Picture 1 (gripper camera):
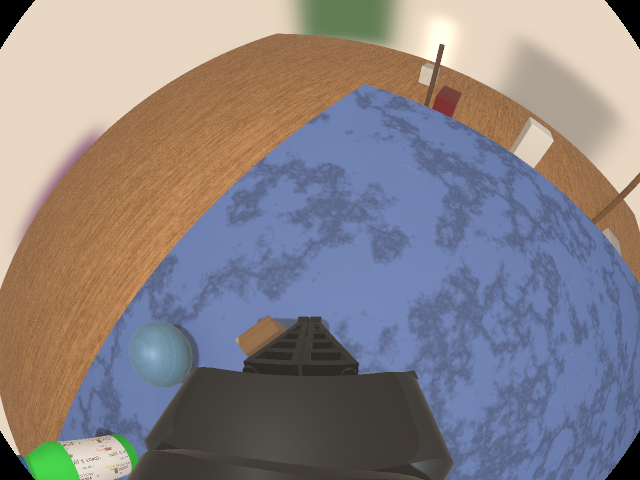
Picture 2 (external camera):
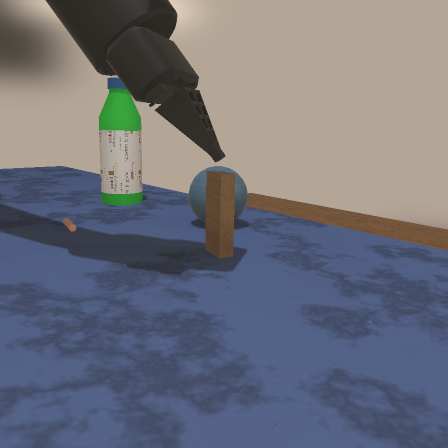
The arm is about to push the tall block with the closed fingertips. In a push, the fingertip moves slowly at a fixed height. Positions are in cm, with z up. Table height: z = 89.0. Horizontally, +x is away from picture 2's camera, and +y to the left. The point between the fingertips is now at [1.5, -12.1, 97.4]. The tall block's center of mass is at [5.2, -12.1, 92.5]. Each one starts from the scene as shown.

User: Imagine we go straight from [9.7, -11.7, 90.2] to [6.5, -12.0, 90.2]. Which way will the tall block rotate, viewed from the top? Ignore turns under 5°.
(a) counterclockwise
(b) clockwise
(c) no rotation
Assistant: c

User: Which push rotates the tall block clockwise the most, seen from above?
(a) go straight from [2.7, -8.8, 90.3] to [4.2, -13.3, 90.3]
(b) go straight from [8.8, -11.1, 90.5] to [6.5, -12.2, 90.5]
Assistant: (b)
